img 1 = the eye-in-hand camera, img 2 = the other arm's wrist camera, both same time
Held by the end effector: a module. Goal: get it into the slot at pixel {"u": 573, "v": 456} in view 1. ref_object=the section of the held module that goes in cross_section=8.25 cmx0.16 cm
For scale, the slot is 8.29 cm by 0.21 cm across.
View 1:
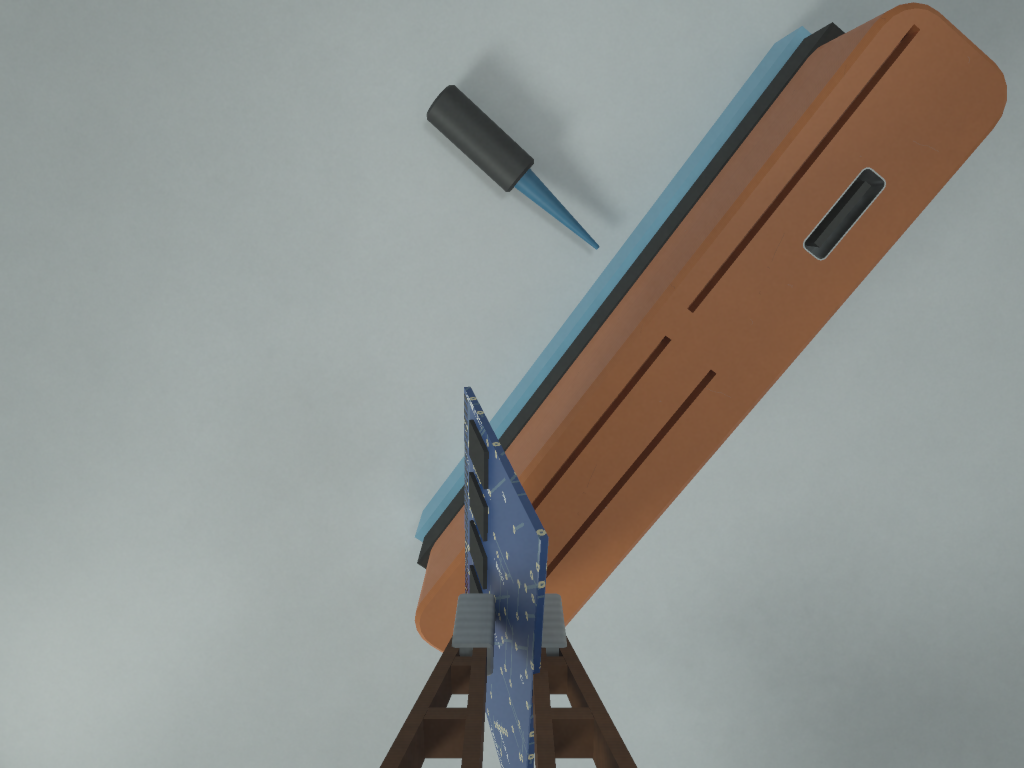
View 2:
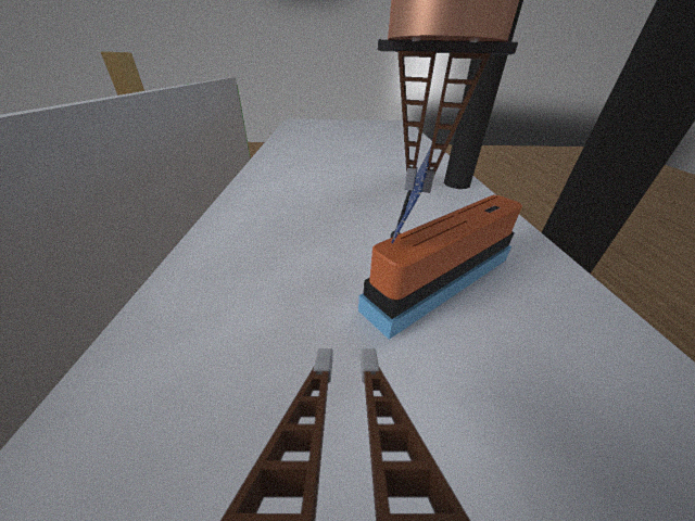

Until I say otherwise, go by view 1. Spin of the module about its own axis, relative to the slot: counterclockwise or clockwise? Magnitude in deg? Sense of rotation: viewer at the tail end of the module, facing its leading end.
36° counterclockwise

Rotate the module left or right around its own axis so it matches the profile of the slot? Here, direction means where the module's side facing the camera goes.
Right

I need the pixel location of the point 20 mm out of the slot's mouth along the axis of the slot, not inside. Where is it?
(580, 485)

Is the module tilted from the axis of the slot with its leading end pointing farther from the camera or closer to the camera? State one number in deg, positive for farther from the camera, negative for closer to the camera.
-12

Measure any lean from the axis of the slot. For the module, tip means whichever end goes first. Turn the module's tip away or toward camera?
away

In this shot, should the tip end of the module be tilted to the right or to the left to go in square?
It should be tilted to the right.

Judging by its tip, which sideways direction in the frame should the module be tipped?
Right

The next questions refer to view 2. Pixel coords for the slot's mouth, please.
(429, 226)

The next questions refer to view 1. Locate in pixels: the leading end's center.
(467, 526)

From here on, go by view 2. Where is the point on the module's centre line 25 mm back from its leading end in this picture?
(411, 195)

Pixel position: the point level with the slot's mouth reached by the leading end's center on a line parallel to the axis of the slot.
(398, 228)

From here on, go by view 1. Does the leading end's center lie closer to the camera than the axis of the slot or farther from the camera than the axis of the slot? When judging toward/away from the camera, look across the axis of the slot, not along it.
Farther

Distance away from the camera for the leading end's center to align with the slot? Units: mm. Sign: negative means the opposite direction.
-13.7

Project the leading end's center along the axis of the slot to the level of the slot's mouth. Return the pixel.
(471, 503)

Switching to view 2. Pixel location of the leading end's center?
(400, 215)

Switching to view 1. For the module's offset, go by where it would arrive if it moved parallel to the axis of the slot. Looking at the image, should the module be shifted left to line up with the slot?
No

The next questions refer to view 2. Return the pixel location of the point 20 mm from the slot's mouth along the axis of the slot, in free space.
(433, 208)

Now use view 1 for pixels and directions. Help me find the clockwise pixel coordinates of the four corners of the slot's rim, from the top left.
(661, 339), (667, 344), (493, 562), (487, 558)

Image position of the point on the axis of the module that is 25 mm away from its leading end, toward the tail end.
(491, 593)

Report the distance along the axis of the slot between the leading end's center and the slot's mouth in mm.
14.3 mm
